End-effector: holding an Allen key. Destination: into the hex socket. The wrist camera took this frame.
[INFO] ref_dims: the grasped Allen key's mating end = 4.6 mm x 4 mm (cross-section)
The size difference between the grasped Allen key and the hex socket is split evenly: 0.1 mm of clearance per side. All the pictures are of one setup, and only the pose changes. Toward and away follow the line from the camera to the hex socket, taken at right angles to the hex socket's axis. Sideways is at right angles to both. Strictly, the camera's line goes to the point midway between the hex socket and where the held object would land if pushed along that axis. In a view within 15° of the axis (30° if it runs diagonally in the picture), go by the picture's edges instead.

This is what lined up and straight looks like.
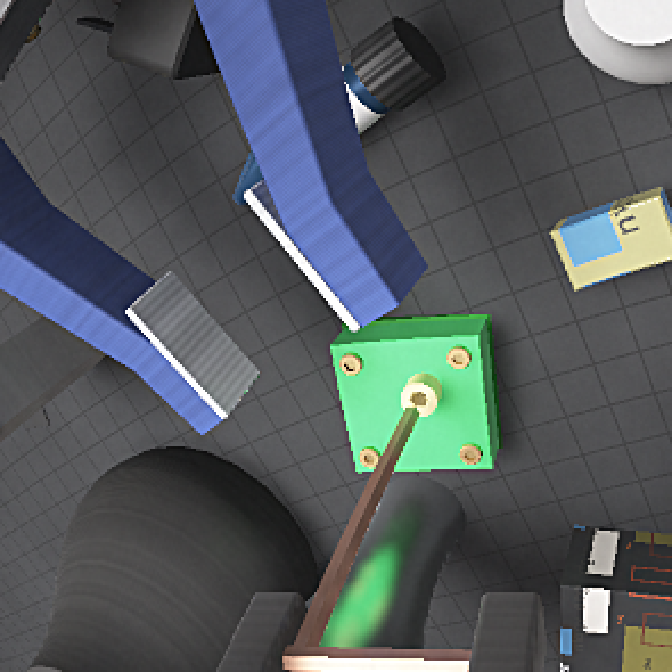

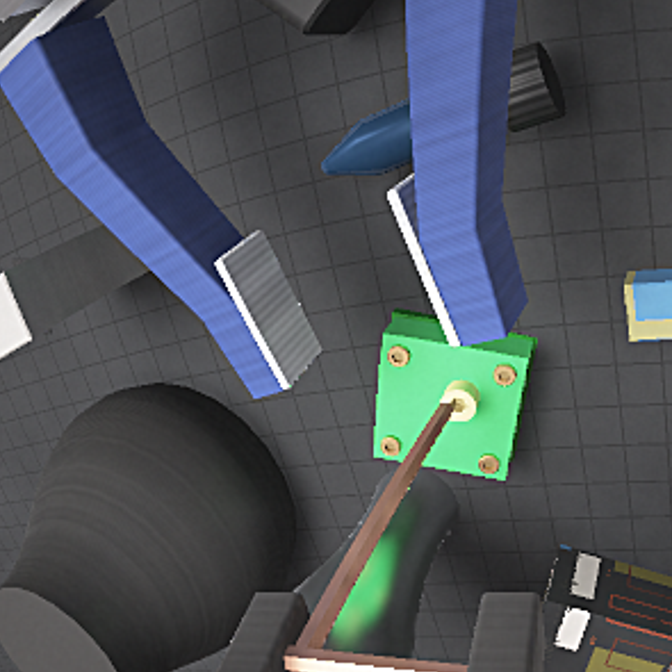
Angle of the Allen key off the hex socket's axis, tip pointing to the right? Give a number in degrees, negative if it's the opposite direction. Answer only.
5
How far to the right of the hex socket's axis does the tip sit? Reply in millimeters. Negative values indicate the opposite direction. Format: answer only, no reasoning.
-2.6
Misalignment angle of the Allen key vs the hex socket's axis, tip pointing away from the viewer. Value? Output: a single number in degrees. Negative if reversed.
-3
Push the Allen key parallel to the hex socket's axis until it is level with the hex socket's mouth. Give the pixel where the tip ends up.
(457, 382)

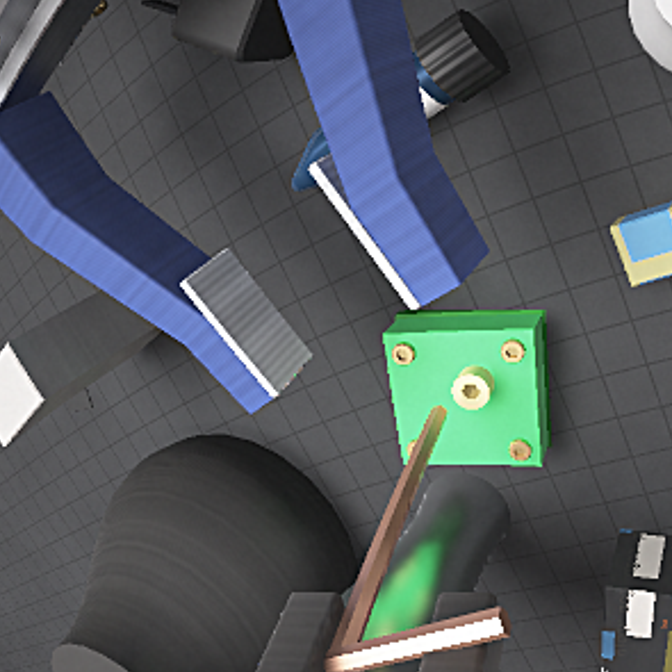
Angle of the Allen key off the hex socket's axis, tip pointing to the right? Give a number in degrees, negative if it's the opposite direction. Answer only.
-4
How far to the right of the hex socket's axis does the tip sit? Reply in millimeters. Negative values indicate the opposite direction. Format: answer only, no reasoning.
-4.2
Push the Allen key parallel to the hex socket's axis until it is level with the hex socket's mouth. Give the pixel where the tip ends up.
(449, 396)

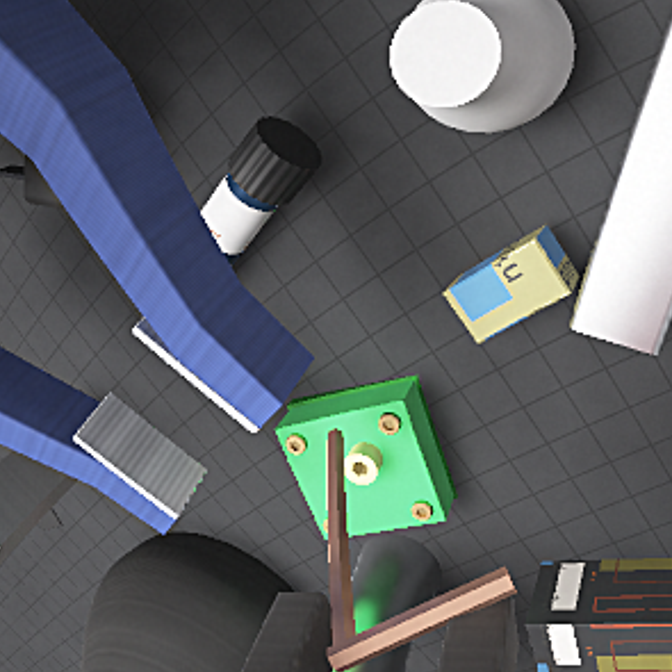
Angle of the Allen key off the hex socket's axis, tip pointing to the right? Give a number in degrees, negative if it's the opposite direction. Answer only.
-14
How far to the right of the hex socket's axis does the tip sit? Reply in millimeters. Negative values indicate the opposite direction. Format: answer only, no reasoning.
-10.4
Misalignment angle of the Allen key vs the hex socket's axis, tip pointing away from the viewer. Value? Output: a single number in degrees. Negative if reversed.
14
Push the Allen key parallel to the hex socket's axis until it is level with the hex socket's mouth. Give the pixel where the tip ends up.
(344, 421)
